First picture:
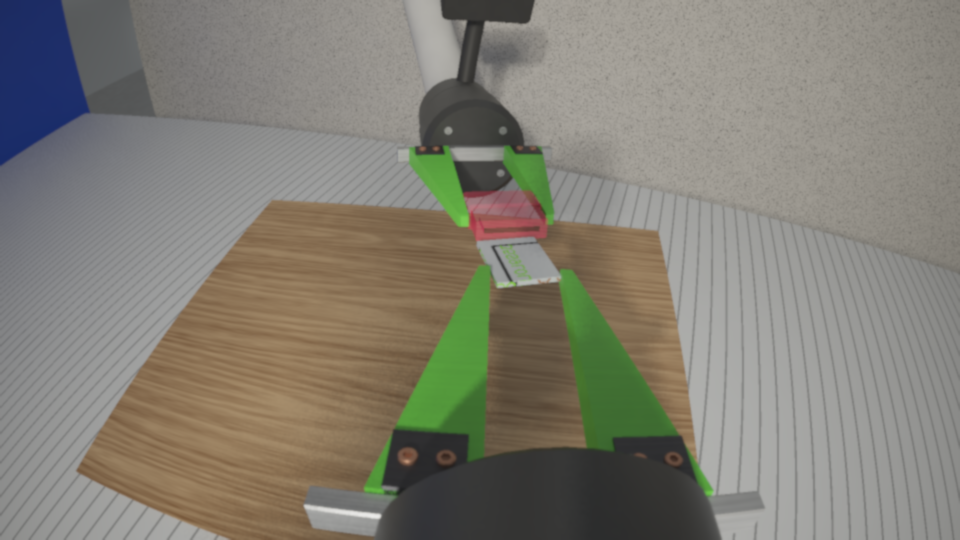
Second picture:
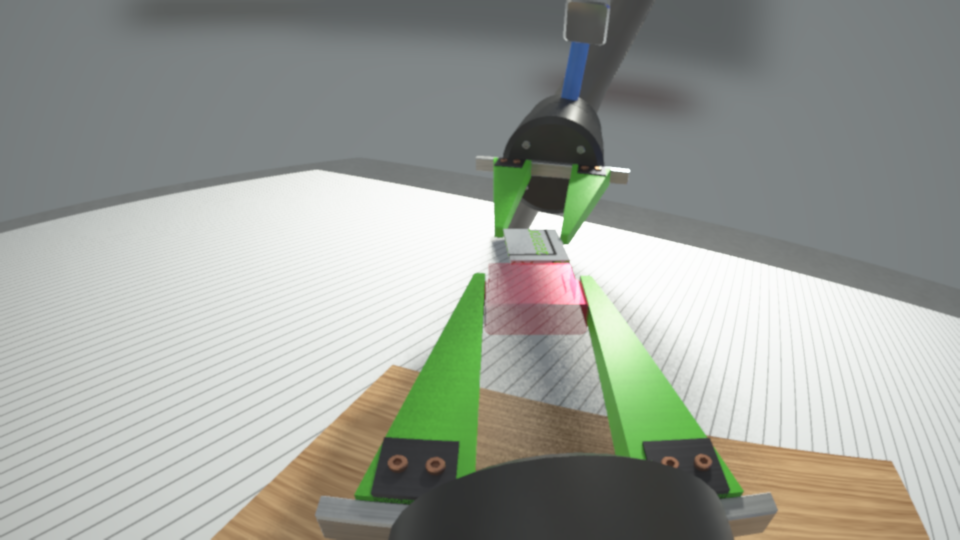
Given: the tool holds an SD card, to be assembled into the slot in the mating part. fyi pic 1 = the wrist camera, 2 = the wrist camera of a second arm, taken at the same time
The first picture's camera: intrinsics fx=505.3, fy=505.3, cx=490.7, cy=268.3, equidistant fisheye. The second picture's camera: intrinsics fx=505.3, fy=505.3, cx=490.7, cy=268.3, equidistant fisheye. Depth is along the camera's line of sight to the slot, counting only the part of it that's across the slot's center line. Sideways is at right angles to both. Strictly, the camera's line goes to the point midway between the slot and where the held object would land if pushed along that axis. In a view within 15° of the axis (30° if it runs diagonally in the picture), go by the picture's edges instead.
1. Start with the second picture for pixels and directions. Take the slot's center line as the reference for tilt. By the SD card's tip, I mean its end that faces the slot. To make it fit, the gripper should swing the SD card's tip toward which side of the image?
Left
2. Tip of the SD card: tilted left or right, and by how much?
Right by 3°
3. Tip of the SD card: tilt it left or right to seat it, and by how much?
Left by 3°
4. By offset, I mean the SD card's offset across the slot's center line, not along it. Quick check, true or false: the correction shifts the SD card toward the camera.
True
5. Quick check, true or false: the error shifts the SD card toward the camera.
False
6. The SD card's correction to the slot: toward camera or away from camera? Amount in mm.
Toward camera, 1 mm.
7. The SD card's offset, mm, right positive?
5 mm
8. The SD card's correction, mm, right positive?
-5 mm
